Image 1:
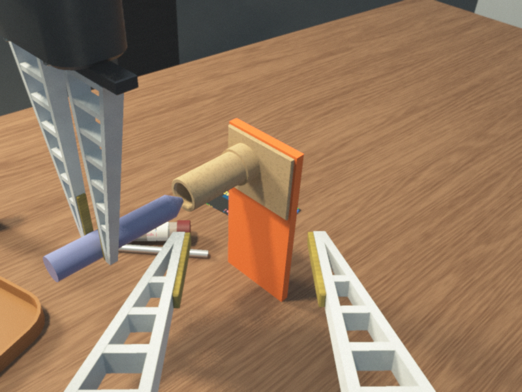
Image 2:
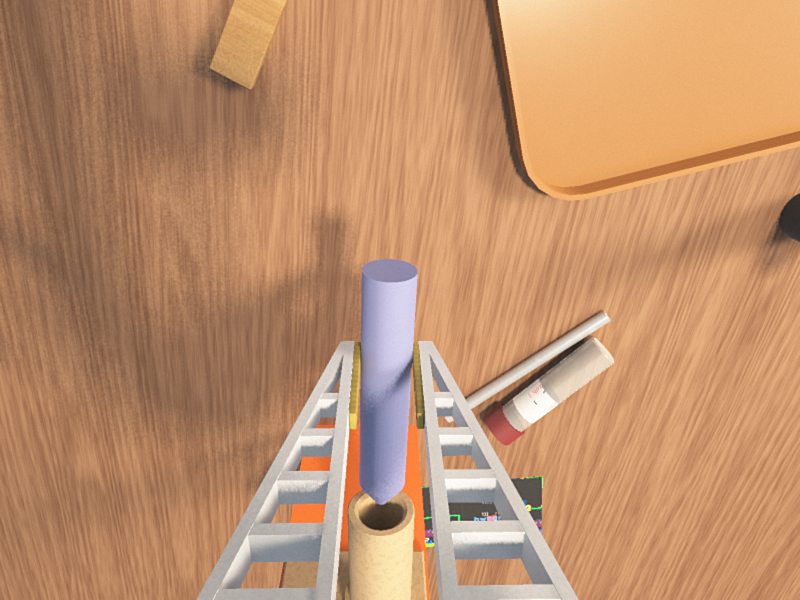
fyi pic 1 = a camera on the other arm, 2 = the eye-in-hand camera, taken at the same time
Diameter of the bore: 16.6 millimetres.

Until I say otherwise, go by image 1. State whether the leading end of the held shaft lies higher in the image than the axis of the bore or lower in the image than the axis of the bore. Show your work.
Tip at (181, 200), bore at (182, 195)
Gap along the axis ≈ 1.1 mm
Pushed straight in, it lands at (183, 199)
Its miss has a component of 3.5 px down in the image
Scale that way ≈ 1.51 px/mm
Offset = 3.5 / 1.51 = 2.3 mm
Answer: lower
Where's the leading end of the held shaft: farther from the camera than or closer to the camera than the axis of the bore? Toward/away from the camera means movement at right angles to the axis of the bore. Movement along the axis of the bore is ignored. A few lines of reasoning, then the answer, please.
Image 1: tip at (181, 200), bore at (182, 195)
Image 2: tip at (381, 500), bore at (381, 509)
Let g be the gap along the axis, d the offset away from image 1's camera, and s the offset downward in image 1
s ≈ 2.3 mm
In image 1 it looks 2.1 mm out along the axis: 0.88 g + 0.48 d = 2.1
In image 2 it looks 0.0 mm across the axis (right is positive): 0.71 d - 0.71 s = 0.0
Solving: g = 1.1 mm, d = 2.3 mm
Answer: farther
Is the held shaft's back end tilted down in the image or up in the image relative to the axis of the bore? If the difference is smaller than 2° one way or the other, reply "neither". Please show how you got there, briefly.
Tip at (181, 200)
50 mm back along its center line: (116, 234)
If it were straight, that would be at (117, 235)
The difference has a component of 1.2 px up in the image
At about 1.65 px/mm, that's 1.2 / 1.65 = 0.7 mm
Its back end leans asin(0.7 / 50) = 1° that way, so its tip points down in the image
Answer: neither
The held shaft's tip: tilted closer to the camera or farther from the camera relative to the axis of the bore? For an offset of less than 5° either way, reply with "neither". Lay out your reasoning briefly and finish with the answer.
Tip at (181, 200)
50 mm back along its center line: (116, 234)
If it were straight, that would be at (117, 235)
The difference has a component of 0.5 px farther from the camera
At about 0.6 px/mm, that's 0.5 / 0.6 = 0.8 mm
Its back end leans asin(0.8 / 50) = 1° that way, so its tip points closer to the camera
Answer: neither
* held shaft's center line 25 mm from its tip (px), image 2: (383, 447)
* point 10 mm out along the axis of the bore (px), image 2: (381, 489)
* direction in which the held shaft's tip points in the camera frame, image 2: [-0.04, 0.88, 0.46]
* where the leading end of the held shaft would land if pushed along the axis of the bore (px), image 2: (381, 502)
